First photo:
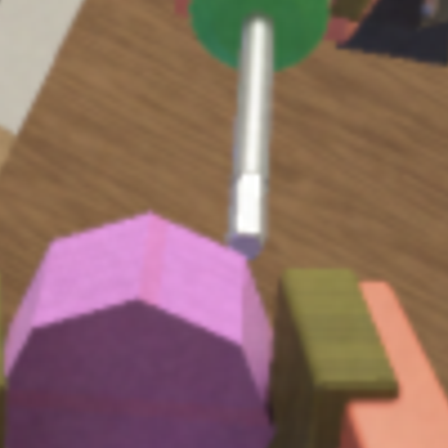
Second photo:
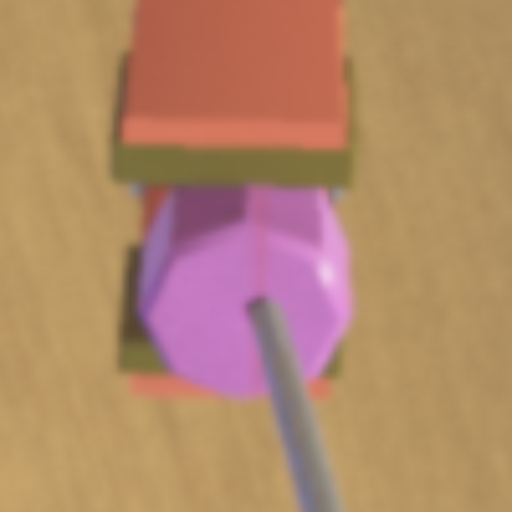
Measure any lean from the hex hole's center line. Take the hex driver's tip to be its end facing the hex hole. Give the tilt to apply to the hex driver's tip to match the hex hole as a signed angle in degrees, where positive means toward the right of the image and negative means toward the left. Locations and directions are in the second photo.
+9°

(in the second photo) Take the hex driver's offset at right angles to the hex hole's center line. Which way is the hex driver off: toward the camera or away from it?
Toward the camera, 8.1 mm.

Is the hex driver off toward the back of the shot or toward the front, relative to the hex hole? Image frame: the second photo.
Toward the front

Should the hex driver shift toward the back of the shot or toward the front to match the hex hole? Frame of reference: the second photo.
Toward the back
